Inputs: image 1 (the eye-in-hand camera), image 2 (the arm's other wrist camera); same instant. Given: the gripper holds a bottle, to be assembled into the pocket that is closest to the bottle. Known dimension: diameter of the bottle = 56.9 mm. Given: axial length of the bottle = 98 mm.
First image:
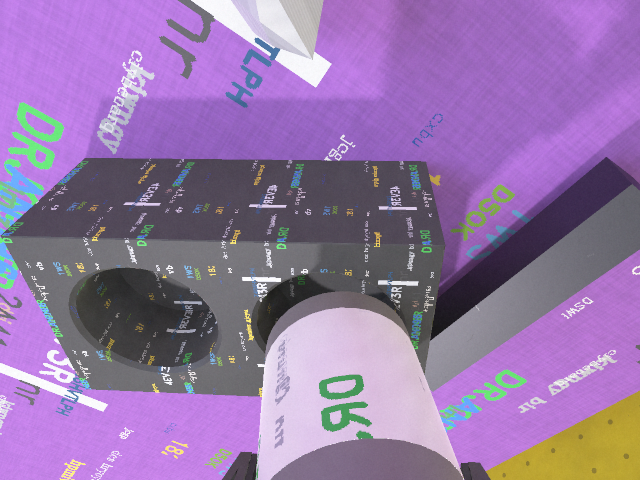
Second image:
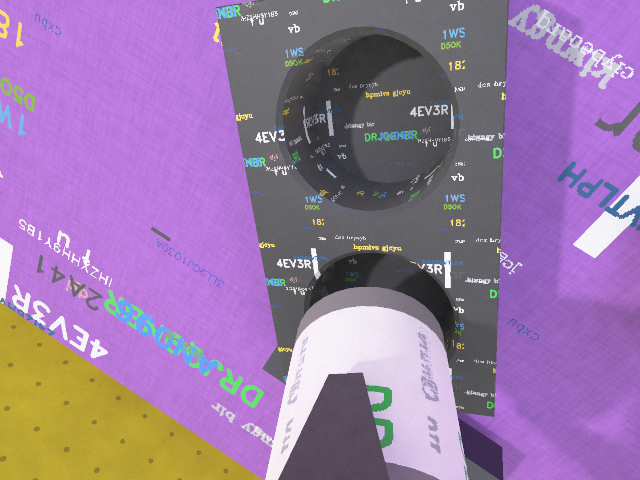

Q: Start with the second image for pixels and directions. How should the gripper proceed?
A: Tilt the bottle's tail end 13.6 degrees to the left and 3.6 degrees nearer to the camera, pivoting on its leading end. Move the bottle 5 mm nearer to the camera. Then push it straight in.
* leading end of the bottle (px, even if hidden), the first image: [337, 350]
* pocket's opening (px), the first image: [328, 331]
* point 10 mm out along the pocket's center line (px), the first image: [326, 350]
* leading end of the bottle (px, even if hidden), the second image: [369, 341]
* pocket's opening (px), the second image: [378, 322]
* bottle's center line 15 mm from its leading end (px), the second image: [368, 370]
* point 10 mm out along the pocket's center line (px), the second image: [372, 336]
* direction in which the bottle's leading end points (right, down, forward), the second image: [0.09, -0.52, 0.85]
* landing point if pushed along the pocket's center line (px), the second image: [373, 330]
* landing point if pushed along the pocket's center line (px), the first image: [338, 335]

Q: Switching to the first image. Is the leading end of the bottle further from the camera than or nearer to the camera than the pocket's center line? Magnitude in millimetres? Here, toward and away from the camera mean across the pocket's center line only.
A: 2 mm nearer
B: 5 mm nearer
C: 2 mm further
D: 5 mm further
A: C

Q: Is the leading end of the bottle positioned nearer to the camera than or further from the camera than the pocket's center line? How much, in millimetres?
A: 2 mm further

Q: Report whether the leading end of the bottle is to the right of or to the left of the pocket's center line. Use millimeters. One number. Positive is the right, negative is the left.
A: +4

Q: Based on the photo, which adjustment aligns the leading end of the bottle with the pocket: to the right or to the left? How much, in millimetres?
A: 4 mm left

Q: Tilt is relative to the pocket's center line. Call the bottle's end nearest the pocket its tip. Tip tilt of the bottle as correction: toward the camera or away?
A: As correction, the tip should be tilted 12.0° toward the camera.
